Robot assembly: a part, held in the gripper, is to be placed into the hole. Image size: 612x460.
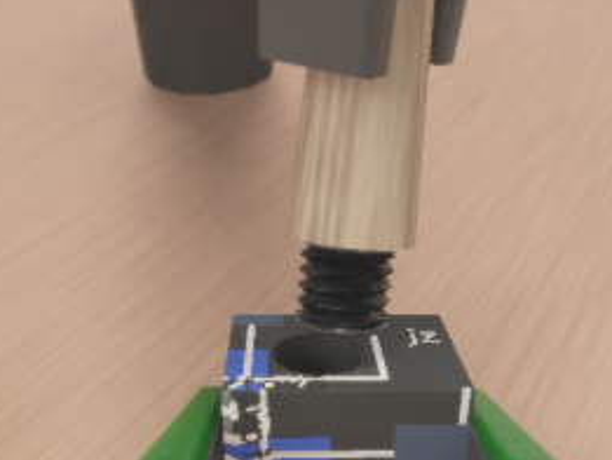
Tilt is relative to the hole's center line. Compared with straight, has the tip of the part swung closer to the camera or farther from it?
closer

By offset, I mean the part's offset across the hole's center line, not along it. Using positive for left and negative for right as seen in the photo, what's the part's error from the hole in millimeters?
-4 mm

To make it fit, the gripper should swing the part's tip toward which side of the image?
Right

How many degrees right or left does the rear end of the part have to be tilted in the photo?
4° left.

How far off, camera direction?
2 mm too close to the camera.
